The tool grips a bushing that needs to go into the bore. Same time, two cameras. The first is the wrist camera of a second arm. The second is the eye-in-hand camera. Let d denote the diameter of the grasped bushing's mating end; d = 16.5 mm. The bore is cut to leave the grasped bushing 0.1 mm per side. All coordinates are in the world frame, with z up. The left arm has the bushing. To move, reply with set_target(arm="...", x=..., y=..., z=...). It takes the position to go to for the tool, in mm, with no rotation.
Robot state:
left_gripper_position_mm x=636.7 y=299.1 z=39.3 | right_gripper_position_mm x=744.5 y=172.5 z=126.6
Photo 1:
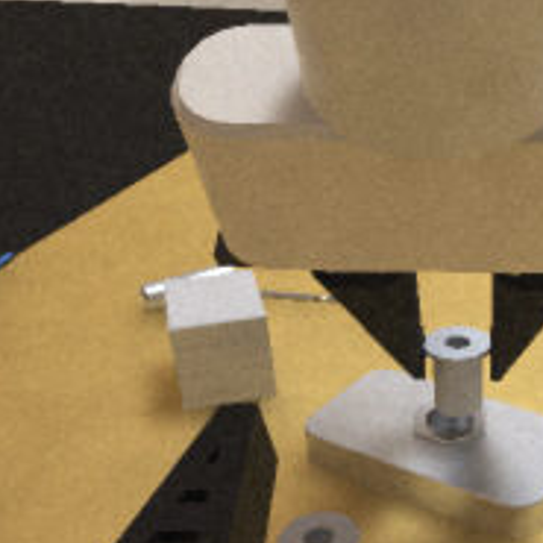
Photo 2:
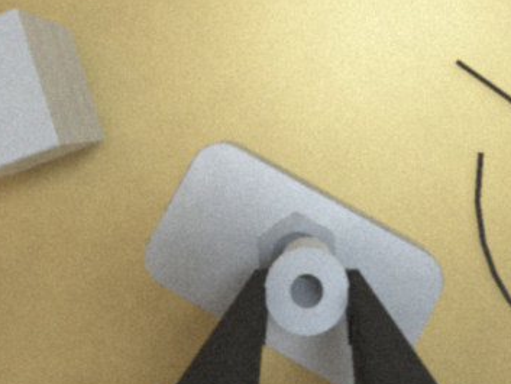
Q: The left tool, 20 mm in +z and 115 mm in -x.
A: set_target(arm="left", x=521.7, y=299.1, z=59.3)
